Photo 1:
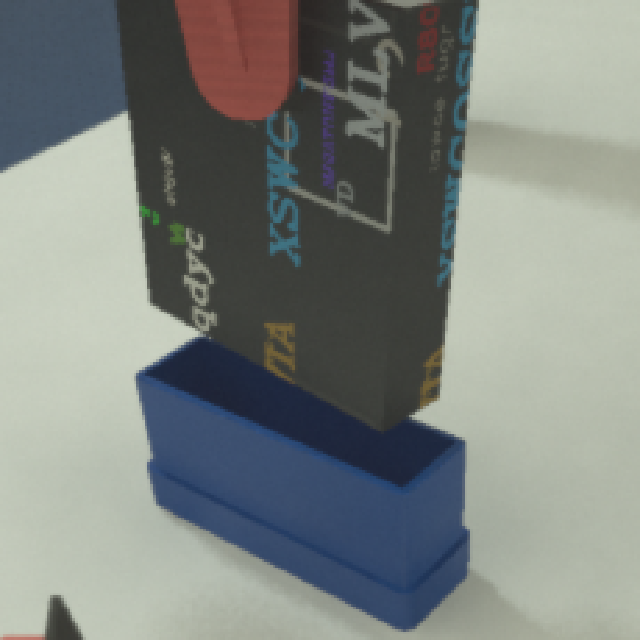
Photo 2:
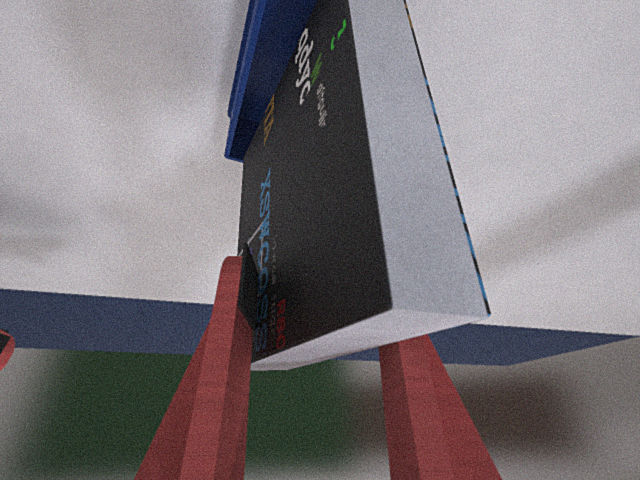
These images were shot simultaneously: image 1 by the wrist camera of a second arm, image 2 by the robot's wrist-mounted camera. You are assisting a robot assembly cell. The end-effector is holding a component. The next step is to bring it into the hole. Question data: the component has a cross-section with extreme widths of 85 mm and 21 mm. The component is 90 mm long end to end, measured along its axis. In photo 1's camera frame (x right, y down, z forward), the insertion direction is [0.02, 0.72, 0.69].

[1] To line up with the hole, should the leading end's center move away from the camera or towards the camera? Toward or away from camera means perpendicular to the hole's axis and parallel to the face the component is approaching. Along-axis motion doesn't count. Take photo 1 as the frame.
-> Towards

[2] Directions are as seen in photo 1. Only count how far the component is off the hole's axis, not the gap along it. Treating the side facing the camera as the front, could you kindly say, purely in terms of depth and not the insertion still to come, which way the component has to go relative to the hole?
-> Toward the front

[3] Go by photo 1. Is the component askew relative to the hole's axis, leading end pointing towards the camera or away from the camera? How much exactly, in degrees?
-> 0.2° towards

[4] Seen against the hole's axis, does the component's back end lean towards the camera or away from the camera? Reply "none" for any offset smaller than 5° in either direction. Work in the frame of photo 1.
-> none

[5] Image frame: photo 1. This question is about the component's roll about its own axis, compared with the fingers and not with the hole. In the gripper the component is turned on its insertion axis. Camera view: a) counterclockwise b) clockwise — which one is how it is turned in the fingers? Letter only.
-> b

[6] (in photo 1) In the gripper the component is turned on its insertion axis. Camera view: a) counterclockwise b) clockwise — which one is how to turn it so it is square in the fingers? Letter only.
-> a

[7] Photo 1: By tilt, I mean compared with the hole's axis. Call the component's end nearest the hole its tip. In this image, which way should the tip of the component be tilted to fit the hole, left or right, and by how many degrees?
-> Right, 4.3 degrees

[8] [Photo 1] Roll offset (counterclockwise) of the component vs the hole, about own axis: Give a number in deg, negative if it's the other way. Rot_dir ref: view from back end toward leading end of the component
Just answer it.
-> -5.0

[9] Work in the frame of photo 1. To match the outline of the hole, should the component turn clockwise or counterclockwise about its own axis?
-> Counterclockwise
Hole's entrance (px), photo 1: (292, 406)
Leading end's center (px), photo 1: (287, 351)
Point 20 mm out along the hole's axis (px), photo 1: (285, 336)
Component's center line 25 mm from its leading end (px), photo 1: (285, 260)
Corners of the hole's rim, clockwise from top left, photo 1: (142, 373), (201, 338), (456, 441), (403, 488)
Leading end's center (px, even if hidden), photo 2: (304, 95)
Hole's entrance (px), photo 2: (276, 90)
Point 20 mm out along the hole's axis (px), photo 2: (273, 126)
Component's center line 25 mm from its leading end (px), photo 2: (306, 148)
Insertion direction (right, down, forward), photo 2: [-0.02, -0.87, 0.50]
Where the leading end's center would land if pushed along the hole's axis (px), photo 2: (304, 79)
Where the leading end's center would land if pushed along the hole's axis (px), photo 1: (290, 380)

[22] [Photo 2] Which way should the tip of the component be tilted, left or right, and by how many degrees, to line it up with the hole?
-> Right, 2.2 degrees

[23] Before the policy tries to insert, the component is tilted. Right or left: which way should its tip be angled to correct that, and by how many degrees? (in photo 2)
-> Right, 2.2 degrees
